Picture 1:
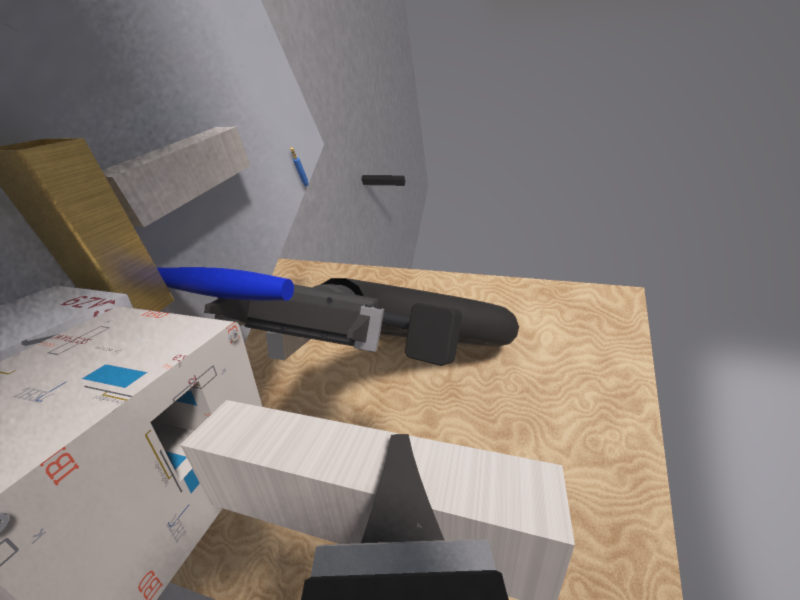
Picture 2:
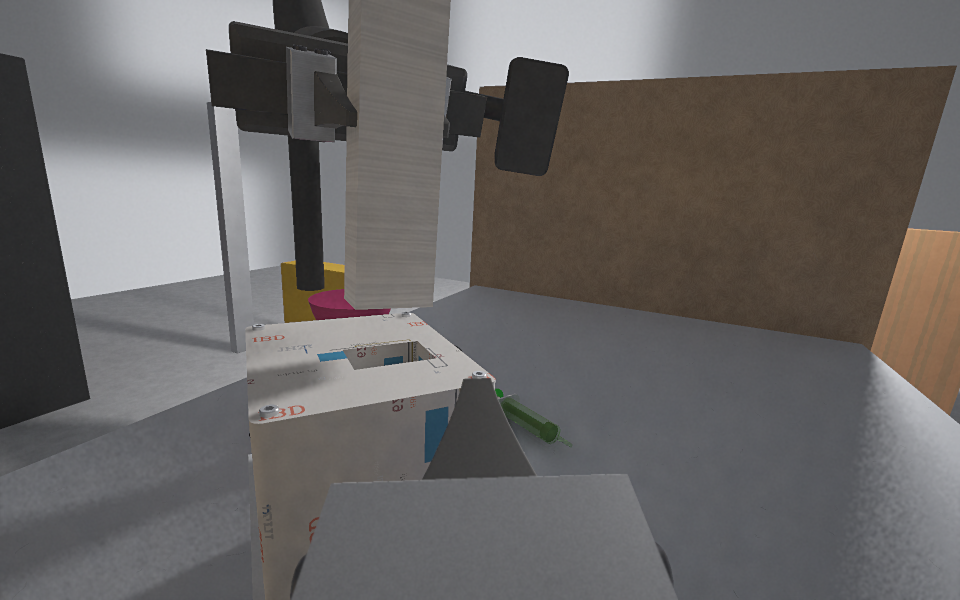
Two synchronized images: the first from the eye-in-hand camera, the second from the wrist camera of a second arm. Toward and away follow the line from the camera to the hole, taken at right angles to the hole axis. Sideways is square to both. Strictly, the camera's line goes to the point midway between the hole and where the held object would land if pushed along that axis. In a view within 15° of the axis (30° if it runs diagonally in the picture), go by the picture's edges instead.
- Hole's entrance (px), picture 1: (189, 430)
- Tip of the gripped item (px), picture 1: (218, 451)
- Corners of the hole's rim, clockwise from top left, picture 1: (150, 422), (198, 380), (220, 436), (180, 481)
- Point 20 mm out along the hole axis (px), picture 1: (231, 440)
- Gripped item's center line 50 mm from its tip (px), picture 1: (340, 481)
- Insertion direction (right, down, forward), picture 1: [-0.97, -0.10, 0.23]
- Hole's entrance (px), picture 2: (388, 354)
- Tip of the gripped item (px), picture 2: (388, 302)
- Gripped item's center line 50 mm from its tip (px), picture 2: (392, 178)
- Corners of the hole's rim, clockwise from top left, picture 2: (342, 349), (417, 341), (436, 358), (354, 370)
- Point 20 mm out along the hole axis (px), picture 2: (388, 307)
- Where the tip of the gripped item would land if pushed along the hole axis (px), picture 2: (388, 348)
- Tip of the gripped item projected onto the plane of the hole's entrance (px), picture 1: (175, 440)
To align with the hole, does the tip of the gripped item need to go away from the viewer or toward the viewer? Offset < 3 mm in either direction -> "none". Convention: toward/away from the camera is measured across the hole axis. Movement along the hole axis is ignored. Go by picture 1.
Away
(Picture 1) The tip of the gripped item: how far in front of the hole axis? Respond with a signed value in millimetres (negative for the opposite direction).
5
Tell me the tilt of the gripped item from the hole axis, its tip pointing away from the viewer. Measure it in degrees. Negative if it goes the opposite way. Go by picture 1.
3
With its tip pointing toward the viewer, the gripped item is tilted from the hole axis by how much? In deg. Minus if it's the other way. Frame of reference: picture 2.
2
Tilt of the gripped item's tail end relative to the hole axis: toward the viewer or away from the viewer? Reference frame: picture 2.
Away
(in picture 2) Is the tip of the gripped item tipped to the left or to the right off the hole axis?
Left
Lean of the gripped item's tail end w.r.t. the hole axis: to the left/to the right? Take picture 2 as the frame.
Right
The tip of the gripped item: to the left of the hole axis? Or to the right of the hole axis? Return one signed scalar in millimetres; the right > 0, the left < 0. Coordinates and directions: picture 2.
0
